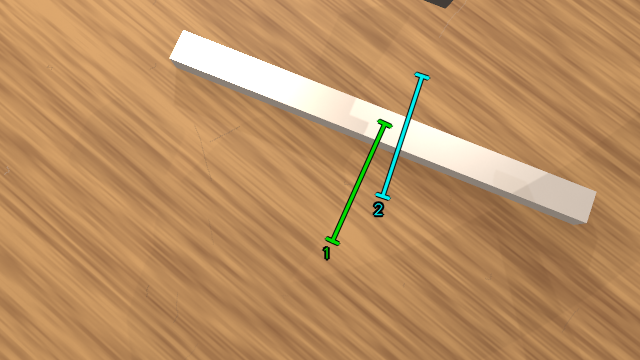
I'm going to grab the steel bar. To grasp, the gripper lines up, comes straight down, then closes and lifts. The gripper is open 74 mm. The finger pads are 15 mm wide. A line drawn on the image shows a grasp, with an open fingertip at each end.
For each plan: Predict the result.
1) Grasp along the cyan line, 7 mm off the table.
It's held firmly, and lifts cleanly.
